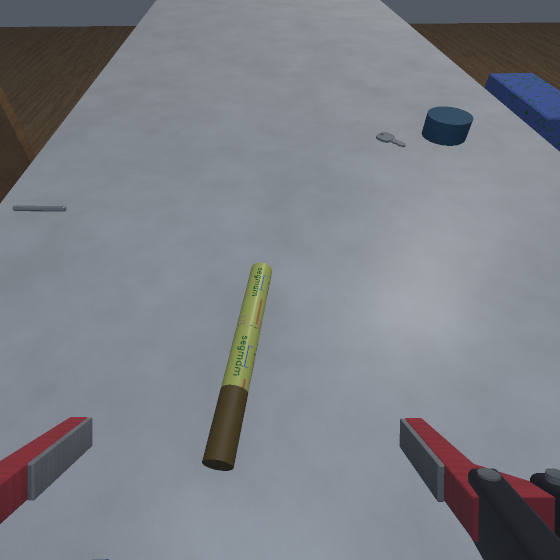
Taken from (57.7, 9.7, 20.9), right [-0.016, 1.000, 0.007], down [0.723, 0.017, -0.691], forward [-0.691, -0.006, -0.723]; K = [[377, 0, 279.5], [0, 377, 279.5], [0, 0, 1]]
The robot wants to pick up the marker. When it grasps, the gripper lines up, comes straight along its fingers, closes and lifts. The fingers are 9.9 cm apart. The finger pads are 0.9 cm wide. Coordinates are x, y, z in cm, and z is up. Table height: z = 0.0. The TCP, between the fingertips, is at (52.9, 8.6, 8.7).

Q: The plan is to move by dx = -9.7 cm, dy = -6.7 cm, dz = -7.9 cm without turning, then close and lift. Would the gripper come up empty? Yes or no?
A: Yes

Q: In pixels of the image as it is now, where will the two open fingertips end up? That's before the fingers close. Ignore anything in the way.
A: (87, 329) and (238, 330)

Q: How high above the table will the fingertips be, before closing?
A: 0.8 cm

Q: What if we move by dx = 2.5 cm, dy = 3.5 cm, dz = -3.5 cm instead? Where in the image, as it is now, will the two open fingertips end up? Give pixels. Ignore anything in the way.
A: (205, 545) and (491, 546)

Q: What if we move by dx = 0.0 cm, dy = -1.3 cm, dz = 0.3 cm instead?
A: (49, 427) and (361, 428)
